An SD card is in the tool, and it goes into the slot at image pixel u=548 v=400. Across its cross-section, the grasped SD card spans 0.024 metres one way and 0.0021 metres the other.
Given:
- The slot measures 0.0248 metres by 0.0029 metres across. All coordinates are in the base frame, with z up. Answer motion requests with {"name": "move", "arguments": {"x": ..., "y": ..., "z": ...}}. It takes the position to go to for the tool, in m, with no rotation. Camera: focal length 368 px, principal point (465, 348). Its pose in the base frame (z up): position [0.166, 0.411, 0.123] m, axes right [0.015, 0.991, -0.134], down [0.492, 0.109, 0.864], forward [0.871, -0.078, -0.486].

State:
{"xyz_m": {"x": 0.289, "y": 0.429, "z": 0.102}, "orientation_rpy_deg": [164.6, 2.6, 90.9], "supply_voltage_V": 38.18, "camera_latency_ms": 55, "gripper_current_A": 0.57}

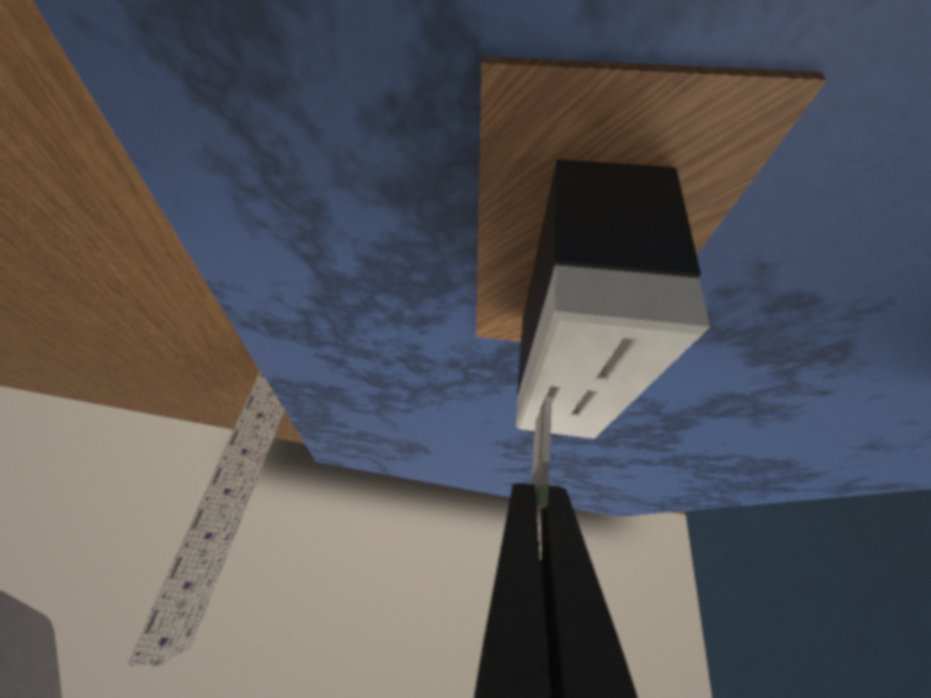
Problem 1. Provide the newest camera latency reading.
55 ms
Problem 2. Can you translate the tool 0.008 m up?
{"name": "move", "arguments": {"x": 0.289, "y": 0.429, "z": 0.110}}
